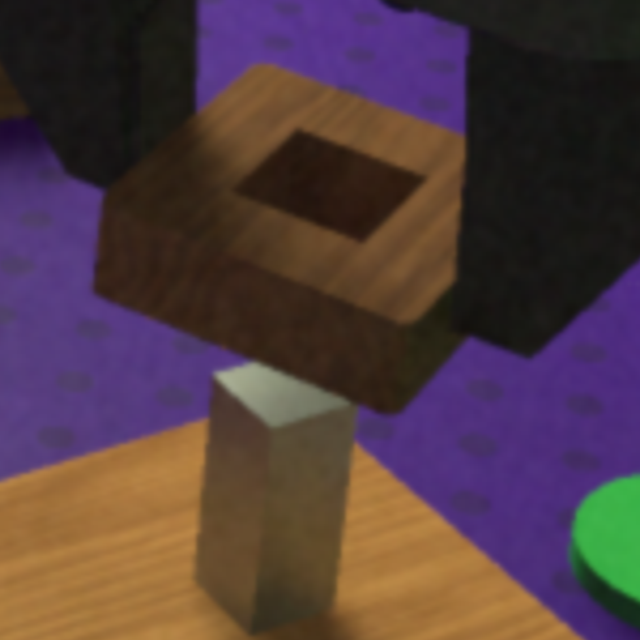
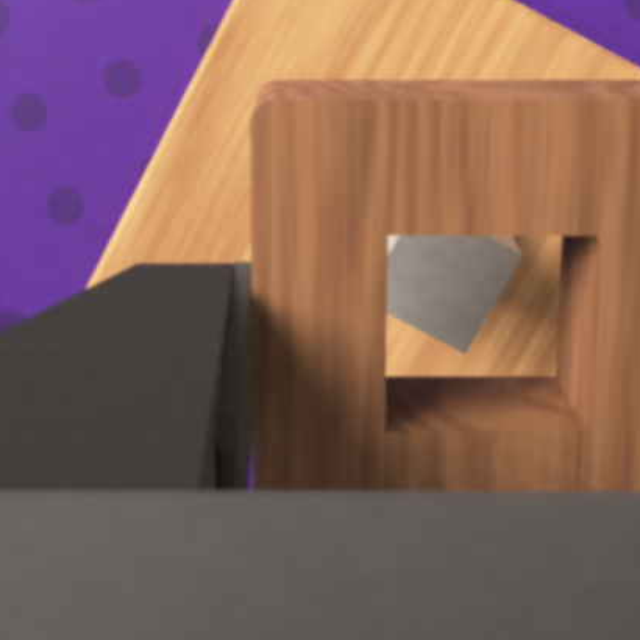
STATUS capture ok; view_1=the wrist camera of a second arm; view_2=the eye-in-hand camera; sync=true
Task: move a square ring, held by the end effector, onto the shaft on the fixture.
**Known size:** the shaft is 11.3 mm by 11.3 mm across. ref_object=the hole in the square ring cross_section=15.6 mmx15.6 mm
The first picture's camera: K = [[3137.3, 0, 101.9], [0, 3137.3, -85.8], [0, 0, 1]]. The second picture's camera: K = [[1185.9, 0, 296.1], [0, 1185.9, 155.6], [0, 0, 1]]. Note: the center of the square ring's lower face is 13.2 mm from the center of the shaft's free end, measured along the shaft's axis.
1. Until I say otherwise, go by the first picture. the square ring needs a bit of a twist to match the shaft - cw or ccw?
cw
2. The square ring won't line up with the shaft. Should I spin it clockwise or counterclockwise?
Spin it 28° clockwise.
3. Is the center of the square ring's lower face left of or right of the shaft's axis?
right
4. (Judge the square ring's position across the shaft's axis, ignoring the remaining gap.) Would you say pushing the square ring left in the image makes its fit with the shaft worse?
No
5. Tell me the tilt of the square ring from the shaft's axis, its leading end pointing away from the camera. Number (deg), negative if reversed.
+3
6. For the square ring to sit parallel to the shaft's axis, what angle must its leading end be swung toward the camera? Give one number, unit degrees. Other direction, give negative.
+3
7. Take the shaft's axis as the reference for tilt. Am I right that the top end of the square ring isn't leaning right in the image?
No
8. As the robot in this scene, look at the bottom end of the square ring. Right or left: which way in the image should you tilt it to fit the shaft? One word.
right
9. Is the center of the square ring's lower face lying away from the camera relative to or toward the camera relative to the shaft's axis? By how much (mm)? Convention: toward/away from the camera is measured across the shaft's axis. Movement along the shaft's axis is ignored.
2 mm away
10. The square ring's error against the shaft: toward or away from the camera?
Away
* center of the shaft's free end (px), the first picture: (285,387)
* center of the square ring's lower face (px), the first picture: (316,276)
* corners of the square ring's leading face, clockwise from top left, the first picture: (85,294), (247,147), (539,259), (395,422)
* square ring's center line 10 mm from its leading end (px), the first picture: (328,197)
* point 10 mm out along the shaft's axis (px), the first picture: (293,308)
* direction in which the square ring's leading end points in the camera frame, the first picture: [-0.09, 0.88, 0.47]
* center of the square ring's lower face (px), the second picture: (467,289)
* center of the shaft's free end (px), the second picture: (442,277)
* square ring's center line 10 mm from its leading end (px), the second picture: (486,328)
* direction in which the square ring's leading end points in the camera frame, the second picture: [0.00, -0.19, 0.98]
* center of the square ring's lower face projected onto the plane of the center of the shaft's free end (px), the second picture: (454,253)
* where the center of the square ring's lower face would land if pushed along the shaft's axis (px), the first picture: (305,381)
